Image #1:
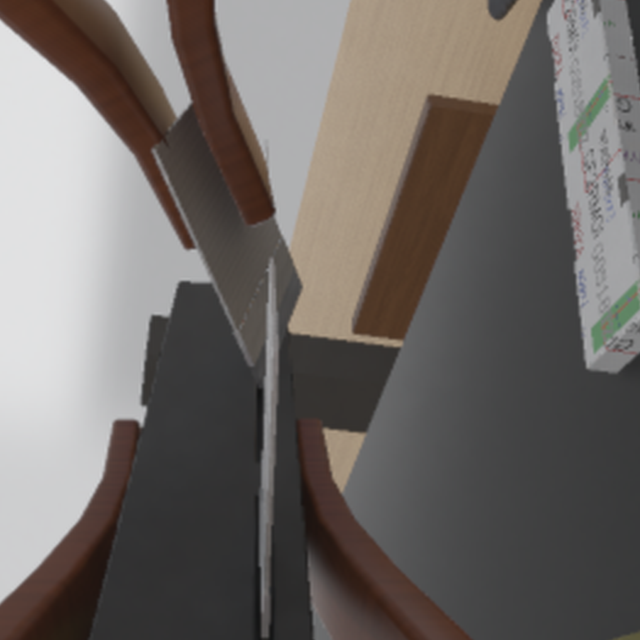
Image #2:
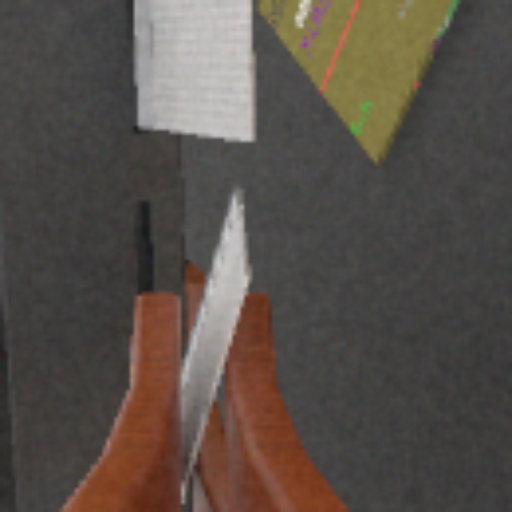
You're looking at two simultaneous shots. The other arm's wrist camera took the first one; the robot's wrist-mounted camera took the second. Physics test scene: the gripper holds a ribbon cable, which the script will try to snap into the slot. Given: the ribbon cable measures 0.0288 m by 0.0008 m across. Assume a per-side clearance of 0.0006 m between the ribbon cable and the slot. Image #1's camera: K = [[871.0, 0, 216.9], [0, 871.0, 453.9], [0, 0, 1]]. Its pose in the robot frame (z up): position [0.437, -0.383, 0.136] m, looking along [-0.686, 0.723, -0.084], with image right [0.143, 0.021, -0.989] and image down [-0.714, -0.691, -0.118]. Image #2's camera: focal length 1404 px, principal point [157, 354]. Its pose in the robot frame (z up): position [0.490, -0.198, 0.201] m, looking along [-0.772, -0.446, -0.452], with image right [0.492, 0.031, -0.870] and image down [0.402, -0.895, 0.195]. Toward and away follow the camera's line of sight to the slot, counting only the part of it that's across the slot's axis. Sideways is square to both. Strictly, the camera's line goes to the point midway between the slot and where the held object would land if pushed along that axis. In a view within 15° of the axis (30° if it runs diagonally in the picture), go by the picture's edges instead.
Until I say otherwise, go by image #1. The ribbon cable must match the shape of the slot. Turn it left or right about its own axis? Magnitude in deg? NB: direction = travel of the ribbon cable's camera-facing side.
Right, 16°
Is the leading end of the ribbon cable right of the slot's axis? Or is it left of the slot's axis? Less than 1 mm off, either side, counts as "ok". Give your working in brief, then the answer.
Leading end at [282, 334], slot at [262, 415]
Gap along the axis ≈ 12.4 mm
Pushed straight in, it lands at [279, 403]
Its miss has a component of 16.6 px right
Scale that way ≈ 6.07 px/mm
Offset = 16.6 / 6.07 = 2.7 mm
Final answer: Right
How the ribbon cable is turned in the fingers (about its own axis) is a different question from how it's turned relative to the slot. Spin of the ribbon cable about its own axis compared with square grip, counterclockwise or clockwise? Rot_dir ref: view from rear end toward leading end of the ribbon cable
Clockwise
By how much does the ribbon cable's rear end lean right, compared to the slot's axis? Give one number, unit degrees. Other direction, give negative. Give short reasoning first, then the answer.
Leading end at [282, 334]
30 mm back along its center line: [209, 159]
If it were straight, that would be at [291, 137]
The difference has a component of 80.3 px left
At about 7.03 px/mm, that's 80.3 / 7.03 = 11.4 mm
Its rear end leans asin(11.4 / 30) = 22° that way, so its leading end points right
Final answer: -22
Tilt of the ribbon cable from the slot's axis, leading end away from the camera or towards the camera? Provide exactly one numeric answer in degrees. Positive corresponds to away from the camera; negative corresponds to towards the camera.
8
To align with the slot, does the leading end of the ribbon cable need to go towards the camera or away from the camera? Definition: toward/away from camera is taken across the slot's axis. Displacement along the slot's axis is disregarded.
Towards
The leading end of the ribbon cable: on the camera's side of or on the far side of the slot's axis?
Far side
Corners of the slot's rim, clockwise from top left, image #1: [256, 376], [268, 377], [269, 461], [256, 461]
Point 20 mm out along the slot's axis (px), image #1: [266, 297]
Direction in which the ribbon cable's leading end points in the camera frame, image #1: [0.39, 0.75, 0.54]
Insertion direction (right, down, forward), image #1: [0.00, 0.87, 0.49]
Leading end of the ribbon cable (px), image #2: [205, 297]
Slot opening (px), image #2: [149, 317]
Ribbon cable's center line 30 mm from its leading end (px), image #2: [206, 385]
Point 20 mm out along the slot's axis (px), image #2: [208, 347]
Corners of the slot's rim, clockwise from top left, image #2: [137, 204], [151, 202], [160, 426], [146, 428]
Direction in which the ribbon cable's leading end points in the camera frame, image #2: [0.03, -0.34, 0.94]
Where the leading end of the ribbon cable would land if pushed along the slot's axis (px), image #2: [168, 282]
